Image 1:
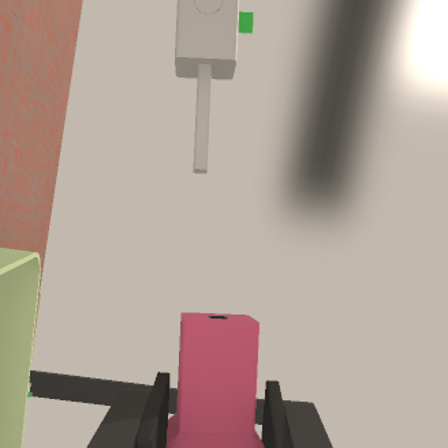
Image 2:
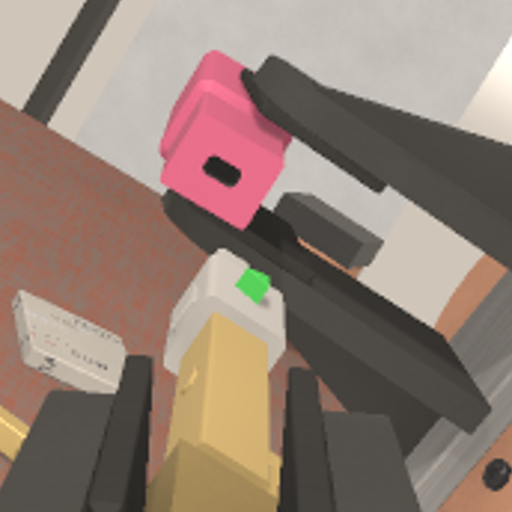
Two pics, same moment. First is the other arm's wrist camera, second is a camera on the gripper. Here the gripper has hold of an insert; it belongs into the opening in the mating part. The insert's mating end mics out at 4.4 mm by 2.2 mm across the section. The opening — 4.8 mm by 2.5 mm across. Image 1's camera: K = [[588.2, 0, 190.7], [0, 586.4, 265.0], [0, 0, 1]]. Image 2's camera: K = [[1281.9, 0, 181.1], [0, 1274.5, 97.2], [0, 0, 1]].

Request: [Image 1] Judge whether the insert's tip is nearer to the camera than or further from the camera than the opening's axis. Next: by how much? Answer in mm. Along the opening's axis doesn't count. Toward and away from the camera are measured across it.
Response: Nearer, 5 mm
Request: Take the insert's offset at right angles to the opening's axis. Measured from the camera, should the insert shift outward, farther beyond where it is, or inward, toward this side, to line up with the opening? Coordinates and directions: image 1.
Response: Outward
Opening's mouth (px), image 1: (217, 317)
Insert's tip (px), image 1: (200, 171)
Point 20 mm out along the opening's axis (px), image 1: (223, 191)
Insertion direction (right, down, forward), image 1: [-0.05, 1.00, 0.00]
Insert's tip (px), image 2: (230, 262)
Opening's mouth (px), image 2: (222, 171)
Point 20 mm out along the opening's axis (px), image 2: (217, 210)
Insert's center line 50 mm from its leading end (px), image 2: (217, 450)
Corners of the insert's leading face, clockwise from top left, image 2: (220, 245), (251, 264), (241, 279), (210, 259)
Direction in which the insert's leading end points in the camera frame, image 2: [0.06, -0.18, 0.98]
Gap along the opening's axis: 22 mm
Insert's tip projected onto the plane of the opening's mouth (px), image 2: (234, 212)
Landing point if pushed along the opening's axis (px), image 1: (193, 318)
